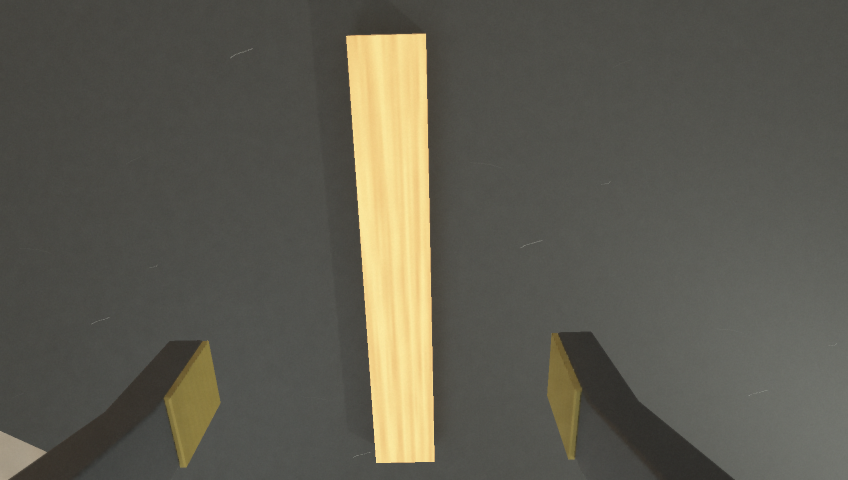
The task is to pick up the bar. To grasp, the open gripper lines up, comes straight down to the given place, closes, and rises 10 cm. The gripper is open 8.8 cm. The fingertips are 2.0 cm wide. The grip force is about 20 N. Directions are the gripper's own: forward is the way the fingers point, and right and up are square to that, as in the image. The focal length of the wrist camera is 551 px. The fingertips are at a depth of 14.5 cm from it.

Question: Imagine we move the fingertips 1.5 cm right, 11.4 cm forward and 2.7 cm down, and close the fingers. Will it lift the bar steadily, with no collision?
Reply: Yes.
